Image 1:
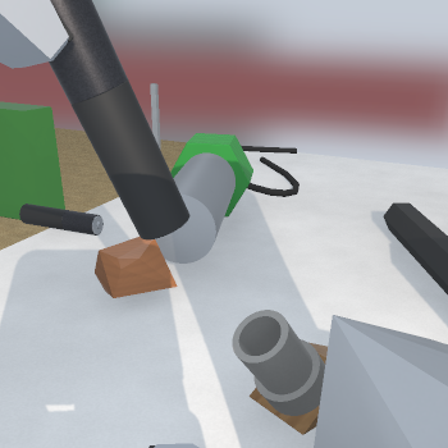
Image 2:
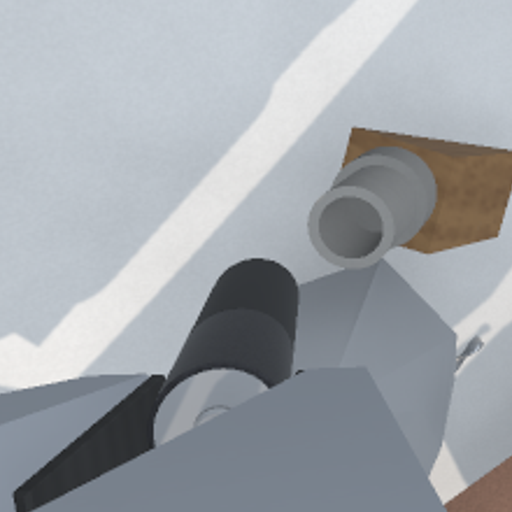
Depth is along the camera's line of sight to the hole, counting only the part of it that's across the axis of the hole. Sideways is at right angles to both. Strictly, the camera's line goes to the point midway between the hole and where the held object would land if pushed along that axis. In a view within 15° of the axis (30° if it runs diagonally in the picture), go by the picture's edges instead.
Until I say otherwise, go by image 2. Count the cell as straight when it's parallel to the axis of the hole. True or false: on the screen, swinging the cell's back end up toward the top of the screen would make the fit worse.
True

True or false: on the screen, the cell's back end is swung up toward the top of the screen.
True

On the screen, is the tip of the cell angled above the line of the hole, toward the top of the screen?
No

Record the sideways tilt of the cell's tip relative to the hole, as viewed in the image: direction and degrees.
Left, 19°

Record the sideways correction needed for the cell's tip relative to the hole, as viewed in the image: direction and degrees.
Right, 19°

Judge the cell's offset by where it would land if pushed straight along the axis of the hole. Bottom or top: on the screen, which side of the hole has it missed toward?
top
